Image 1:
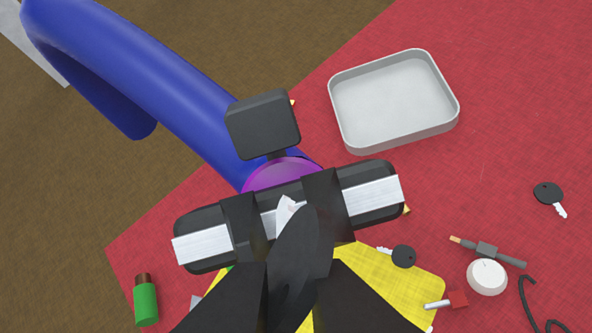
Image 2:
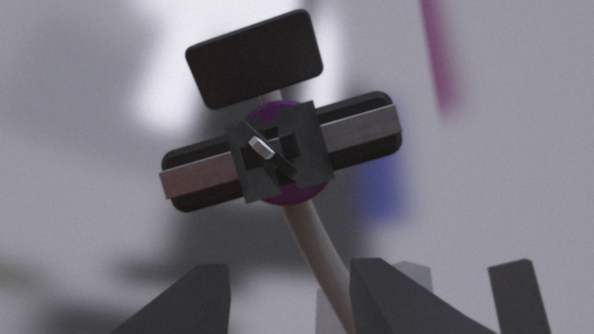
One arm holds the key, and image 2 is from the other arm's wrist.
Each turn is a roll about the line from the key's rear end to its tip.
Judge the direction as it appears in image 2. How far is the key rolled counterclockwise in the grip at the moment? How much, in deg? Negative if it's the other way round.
31.3
